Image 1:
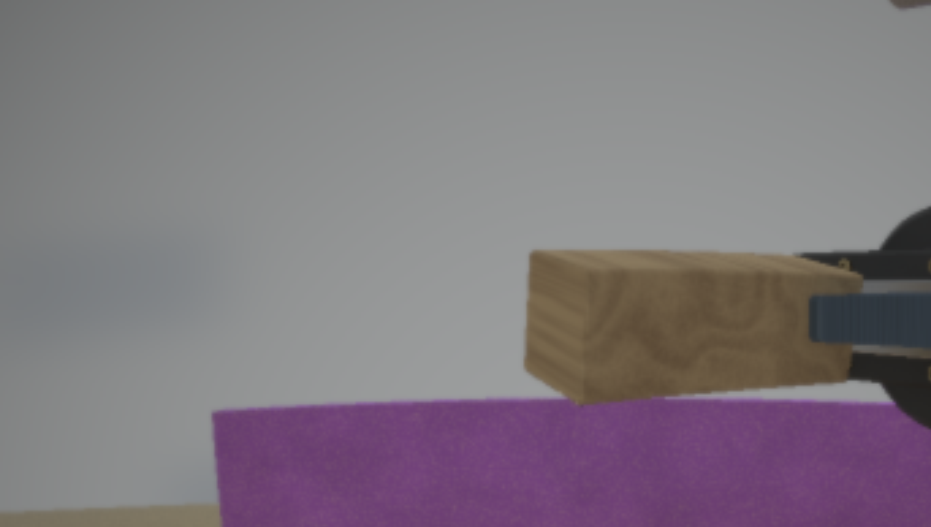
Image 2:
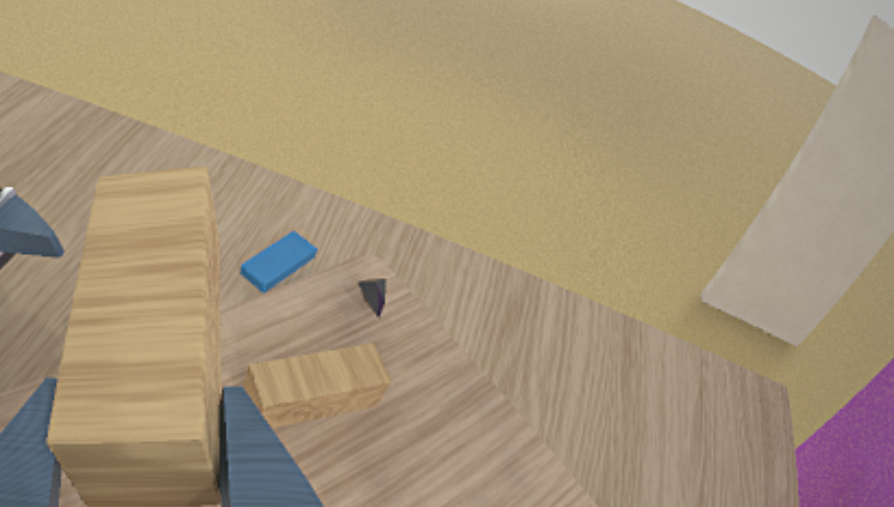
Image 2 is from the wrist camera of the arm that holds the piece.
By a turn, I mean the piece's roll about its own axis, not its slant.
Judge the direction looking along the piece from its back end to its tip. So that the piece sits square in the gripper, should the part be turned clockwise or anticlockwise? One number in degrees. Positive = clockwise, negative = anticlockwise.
12.7
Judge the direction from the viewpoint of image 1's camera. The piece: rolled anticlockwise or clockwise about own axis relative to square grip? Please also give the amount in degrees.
12.7° clockwise
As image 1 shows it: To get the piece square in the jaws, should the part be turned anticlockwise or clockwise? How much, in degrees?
12.7° anticlockwise
